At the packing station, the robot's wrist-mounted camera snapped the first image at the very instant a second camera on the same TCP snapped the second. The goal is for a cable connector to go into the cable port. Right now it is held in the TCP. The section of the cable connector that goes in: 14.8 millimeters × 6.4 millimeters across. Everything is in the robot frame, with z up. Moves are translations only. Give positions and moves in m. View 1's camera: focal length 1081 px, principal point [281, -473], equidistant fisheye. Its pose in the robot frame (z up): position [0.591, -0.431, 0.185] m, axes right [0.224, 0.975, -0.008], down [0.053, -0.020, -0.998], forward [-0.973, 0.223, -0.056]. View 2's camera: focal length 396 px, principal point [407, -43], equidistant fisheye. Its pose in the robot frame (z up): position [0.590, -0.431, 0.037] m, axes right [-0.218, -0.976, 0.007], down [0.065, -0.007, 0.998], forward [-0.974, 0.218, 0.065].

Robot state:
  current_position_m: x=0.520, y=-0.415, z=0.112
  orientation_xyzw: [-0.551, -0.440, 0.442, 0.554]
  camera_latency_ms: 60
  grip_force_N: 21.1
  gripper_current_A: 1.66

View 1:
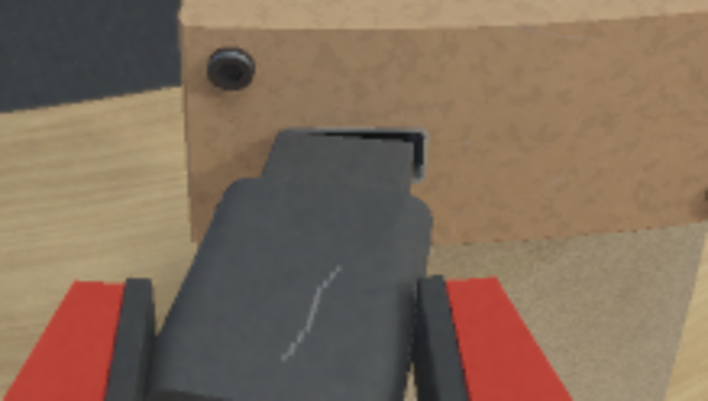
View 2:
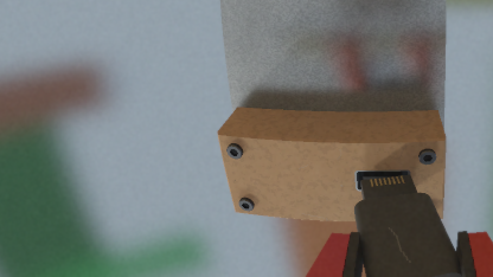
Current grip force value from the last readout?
21.1 N
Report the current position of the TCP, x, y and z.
x=0.520, y=-0.415, z=0.112
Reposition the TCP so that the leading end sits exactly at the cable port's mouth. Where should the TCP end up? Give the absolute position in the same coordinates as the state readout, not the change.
x=0.519, y=-0.414, z=0.111
